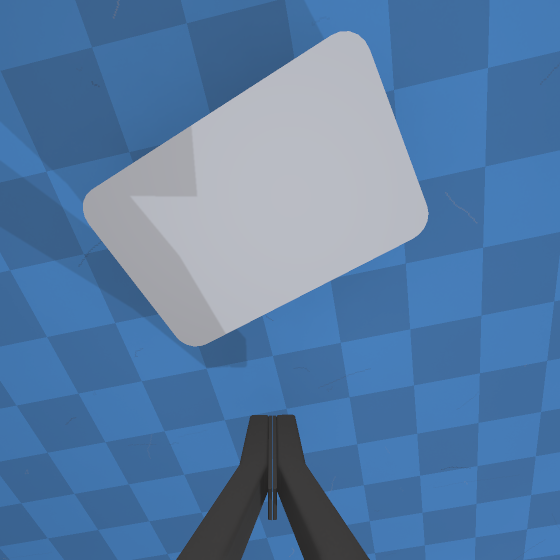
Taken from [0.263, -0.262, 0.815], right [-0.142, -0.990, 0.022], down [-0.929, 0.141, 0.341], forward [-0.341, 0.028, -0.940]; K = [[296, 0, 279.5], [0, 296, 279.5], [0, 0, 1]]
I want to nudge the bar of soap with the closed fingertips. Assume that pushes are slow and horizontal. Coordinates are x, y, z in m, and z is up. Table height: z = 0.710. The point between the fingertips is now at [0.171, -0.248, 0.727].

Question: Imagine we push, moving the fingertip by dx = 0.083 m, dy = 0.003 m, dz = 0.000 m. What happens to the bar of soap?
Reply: It slides, and turns clockwise by about 35° (seen from above).
